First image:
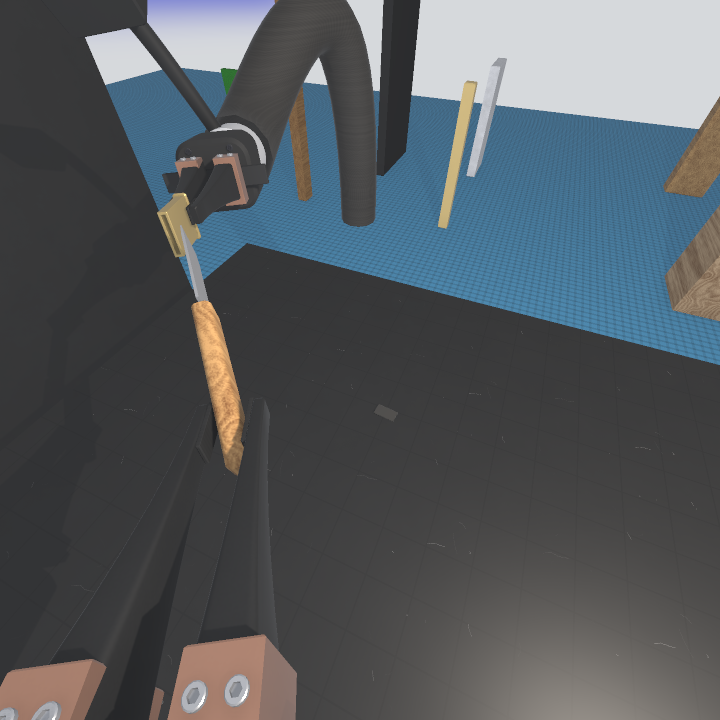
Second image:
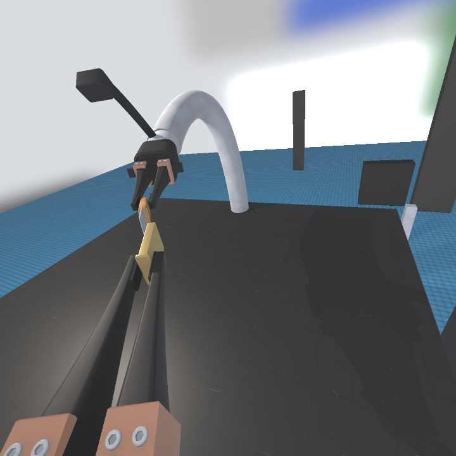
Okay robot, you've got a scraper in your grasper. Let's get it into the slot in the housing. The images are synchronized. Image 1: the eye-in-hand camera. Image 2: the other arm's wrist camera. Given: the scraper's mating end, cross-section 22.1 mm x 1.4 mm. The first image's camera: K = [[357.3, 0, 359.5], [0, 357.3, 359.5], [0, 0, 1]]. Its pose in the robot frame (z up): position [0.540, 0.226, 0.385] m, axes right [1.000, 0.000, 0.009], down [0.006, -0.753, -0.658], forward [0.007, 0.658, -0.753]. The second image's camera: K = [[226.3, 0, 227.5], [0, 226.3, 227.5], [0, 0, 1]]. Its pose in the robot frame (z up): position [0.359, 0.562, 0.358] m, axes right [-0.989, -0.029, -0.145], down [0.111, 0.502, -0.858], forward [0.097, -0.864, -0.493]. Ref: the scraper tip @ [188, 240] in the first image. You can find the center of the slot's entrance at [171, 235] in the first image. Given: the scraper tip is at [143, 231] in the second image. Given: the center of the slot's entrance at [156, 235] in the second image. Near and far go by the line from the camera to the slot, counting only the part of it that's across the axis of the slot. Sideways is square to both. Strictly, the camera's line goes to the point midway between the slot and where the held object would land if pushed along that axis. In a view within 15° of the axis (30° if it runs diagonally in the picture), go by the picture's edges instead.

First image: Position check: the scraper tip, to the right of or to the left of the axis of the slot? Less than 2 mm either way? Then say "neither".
right
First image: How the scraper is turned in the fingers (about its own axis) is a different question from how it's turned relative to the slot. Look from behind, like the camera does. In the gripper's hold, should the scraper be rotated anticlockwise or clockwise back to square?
It should be rotated anticlockwise by 3 degrees.
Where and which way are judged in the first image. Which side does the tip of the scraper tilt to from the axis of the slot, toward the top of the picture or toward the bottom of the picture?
up
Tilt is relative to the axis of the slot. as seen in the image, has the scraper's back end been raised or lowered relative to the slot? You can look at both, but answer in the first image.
it's been lowered.
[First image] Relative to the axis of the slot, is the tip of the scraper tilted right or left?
left
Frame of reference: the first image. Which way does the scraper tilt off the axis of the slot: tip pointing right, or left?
left
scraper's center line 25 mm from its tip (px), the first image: [195, 271]
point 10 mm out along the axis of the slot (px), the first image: [165, 241]
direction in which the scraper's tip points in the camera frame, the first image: [-0.37, -0.81, 0.45]
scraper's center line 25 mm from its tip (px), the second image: [143, 223]
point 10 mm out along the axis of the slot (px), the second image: [158, 227]
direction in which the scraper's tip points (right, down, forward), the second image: [0.32, 0.25, -0.91]
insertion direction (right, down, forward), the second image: [0.09, 0.63, -0.77]
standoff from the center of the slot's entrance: 8.9 mm
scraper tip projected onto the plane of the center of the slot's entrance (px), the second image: [140, 238]
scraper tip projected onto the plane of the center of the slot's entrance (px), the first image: [192, 235]
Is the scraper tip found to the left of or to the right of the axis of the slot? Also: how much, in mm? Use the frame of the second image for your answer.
10.3 mm left
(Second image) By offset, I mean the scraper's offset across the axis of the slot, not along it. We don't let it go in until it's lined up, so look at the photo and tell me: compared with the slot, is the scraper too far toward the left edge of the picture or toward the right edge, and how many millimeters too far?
Toward the left edge, 10.3 mm
